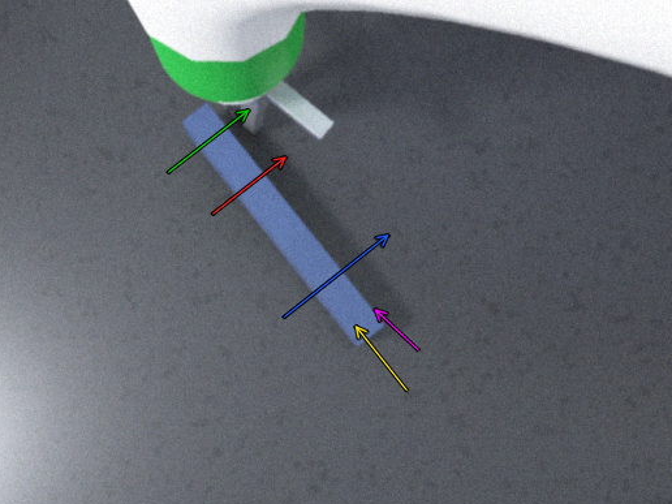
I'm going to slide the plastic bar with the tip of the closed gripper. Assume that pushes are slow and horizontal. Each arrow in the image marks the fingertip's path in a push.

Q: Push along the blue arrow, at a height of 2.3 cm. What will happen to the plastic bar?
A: It slides, and turns counterclockwise by about 35° (seen from above).
